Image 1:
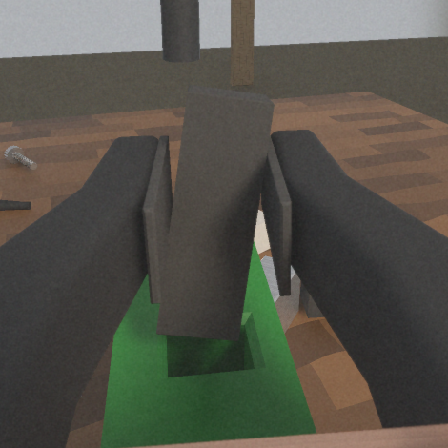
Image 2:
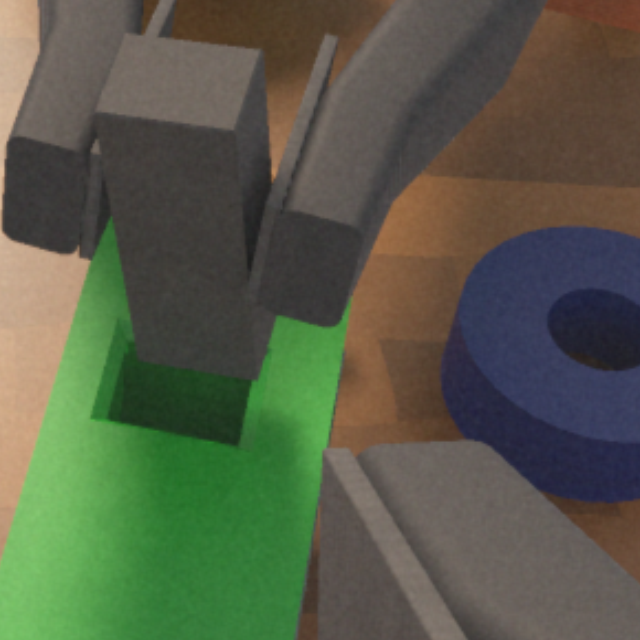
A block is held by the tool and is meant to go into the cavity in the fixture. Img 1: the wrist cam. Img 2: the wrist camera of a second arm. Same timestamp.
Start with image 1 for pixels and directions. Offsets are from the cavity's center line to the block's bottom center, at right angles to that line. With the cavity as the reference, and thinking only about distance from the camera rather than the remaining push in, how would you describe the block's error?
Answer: Closer to the camera than the target
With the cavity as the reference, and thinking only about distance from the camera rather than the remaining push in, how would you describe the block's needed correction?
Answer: Further from the camera
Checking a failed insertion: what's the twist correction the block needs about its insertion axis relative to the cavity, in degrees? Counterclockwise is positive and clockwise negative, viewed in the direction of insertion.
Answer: 4.7°
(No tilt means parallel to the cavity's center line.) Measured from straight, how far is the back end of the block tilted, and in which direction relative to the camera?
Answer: 7.4°, away from the camera
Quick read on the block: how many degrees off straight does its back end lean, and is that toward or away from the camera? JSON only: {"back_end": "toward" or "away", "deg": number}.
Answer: {"back_end": "away", "deg": 7.4}
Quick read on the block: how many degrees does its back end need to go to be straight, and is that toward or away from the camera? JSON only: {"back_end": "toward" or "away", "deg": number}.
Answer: {"back_end": "toward", "deg": 7.4}
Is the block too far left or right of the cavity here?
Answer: left
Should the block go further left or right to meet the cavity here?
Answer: right
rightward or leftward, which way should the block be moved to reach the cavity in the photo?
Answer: rightward
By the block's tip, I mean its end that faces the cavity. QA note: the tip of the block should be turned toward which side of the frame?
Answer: Right
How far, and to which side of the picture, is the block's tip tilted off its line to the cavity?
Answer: 8.1° to the left
